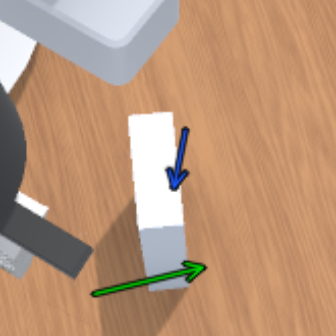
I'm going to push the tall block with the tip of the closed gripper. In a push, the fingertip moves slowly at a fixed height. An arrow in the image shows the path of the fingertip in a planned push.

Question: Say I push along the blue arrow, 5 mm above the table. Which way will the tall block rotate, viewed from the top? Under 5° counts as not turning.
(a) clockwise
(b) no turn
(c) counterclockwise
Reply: b
